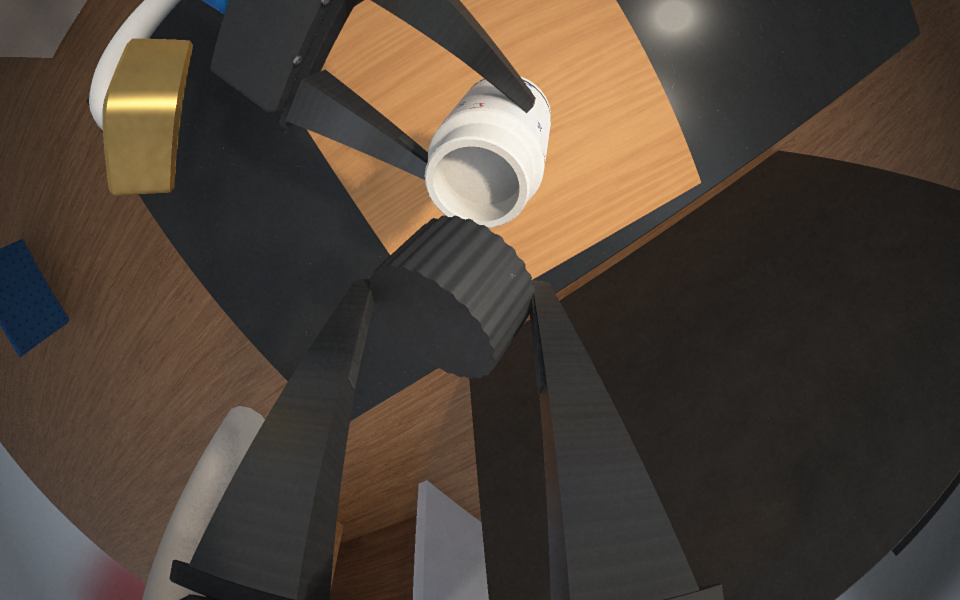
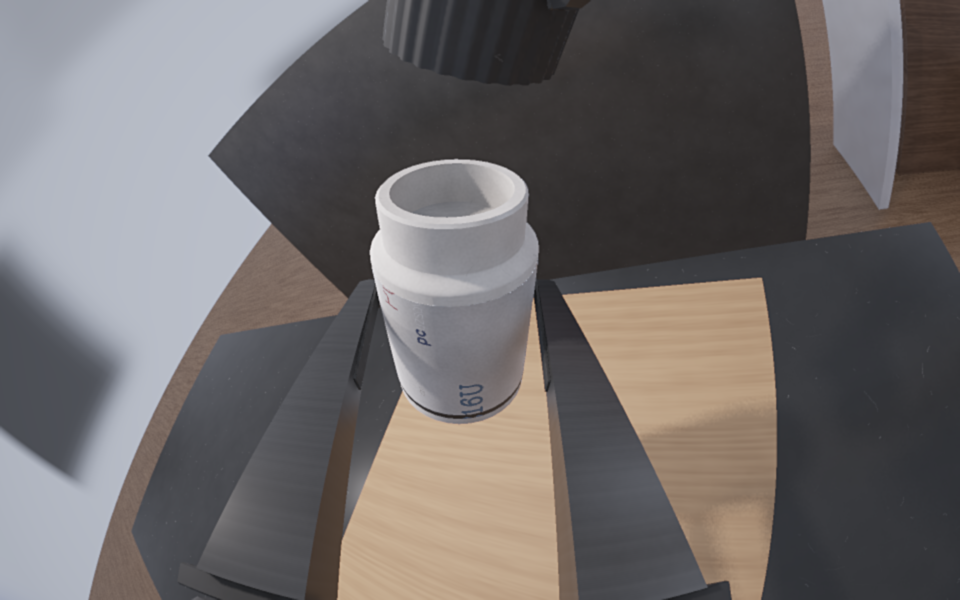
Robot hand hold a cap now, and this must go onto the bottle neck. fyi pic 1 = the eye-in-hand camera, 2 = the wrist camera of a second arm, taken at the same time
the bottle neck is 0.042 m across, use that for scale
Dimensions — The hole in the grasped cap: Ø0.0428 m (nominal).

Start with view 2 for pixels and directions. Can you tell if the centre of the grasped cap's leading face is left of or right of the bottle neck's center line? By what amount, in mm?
right, 5.9 mm
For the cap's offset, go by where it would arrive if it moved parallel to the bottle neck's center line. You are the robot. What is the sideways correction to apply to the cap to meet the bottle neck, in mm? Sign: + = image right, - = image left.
-5.9 mm
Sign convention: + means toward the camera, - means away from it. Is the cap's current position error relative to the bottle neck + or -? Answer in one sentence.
The error is -.
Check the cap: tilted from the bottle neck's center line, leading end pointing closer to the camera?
no
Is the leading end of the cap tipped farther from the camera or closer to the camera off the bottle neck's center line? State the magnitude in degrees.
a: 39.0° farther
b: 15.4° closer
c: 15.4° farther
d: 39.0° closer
c
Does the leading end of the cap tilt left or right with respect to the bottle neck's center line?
left
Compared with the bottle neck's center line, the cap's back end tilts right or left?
right
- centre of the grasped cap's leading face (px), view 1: (472, 274)
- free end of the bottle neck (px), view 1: (475, 186)
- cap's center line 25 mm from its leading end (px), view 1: (428, 325)
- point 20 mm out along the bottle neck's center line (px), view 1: (463, 214)
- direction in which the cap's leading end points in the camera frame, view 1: [0.51, -0.65, 0.56]
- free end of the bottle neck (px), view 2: (451, 186)
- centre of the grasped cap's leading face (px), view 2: (470, 46)
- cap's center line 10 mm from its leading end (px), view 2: (479, 13)
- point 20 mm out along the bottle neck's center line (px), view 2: (448, 116)
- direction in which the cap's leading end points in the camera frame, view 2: [-0.22, 0.53, 0.82]
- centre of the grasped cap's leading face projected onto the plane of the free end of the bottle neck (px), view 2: (471, 168)
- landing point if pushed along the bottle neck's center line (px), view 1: (492, 212)
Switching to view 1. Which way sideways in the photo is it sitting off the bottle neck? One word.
right
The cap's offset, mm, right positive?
9.8 mm
